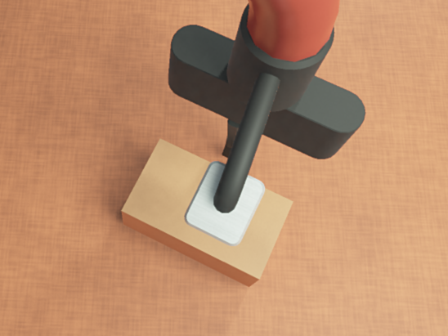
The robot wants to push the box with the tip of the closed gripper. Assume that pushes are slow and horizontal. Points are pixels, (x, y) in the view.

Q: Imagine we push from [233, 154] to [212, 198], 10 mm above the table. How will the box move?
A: It slides along with almost no turn.

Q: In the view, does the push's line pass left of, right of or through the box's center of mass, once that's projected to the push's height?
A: Through it

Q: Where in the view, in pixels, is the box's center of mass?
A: [204, 213]

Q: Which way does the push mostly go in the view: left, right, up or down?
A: down
